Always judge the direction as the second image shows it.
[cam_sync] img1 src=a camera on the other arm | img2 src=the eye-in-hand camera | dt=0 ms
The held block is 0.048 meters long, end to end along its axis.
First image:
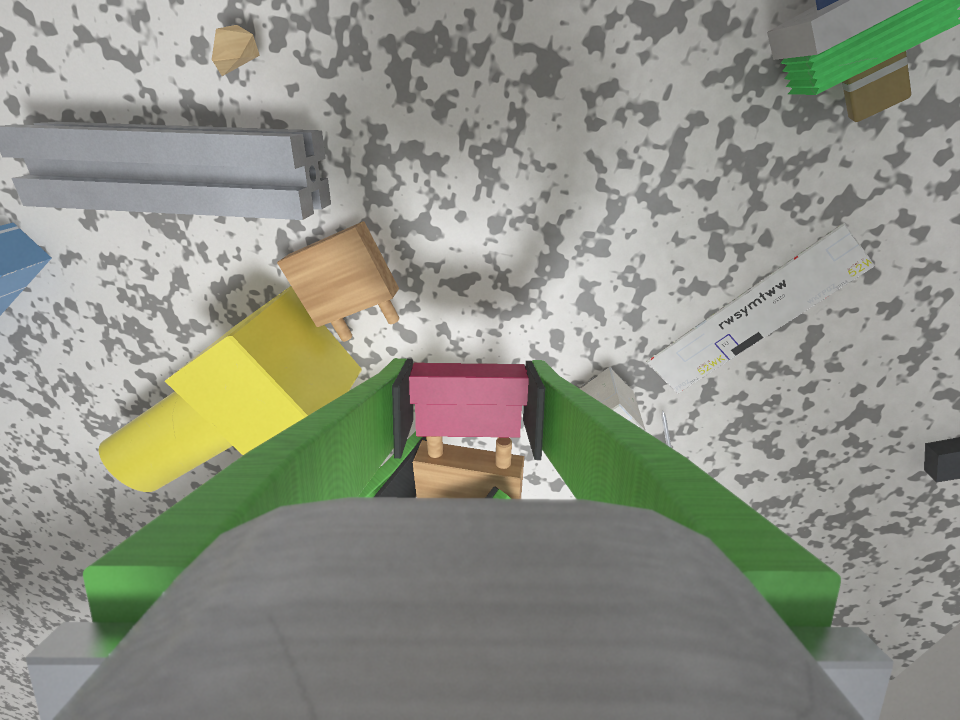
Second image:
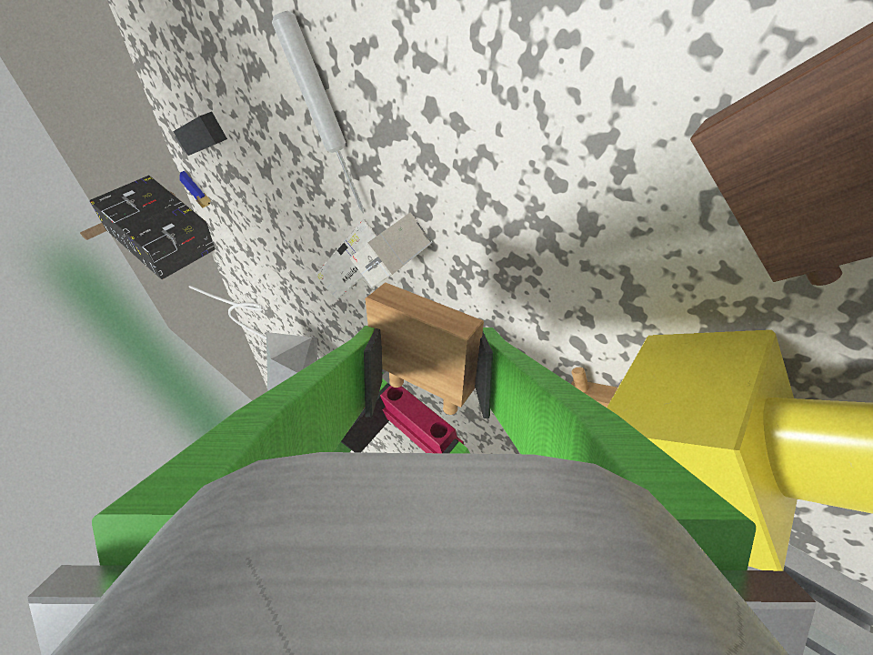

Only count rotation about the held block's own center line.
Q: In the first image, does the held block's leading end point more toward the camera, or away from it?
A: Toward
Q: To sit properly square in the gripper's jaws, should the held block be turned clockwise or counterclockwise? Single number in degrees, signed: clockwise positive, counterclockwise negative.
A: -32
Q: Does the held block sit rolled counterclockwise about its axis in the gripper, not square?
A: No
